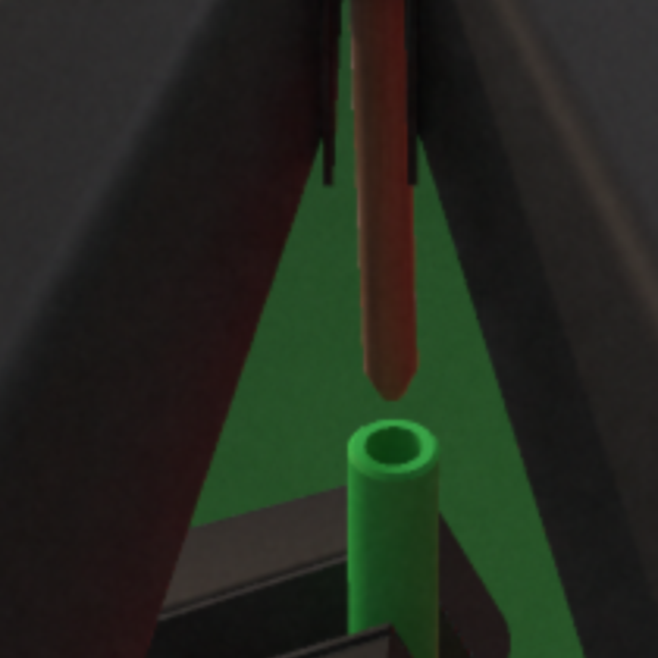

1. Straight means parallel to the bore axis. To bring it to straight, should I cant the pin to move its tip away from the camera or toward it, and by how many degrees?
Tip toward the camera, 2°

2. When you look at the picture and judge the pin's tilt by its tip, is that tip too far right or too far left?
The tip is too far right.

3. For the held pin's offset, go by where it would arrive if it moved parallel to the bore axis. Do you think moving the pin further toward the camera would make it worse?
No
